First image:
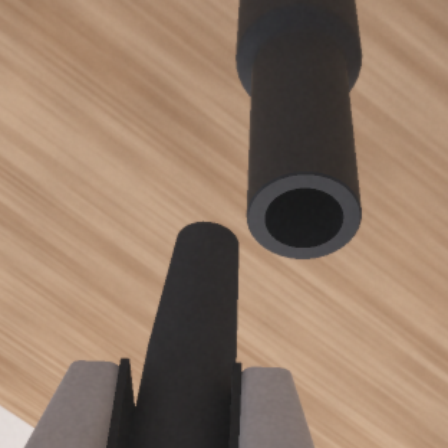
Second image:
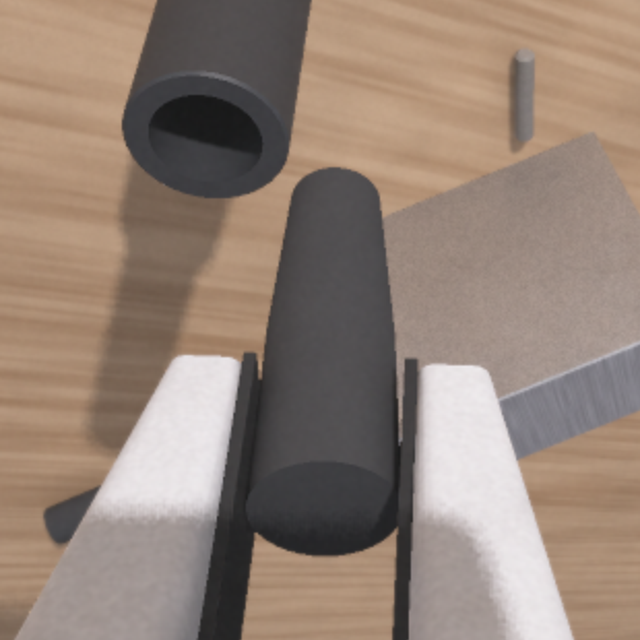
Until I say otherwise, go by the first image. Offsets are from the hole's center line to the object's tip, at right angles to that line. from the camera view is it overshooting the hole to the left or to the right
to the left
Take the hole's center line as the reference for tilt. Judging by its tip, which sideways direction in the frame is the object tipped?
Right
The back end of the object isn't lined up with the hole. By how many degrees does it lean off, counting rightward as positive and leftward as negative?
-3°
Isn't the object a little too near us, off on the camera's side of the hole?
Yes
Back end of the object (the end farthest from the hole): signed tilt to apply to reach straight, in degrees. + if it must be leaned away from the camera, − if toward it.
-5°
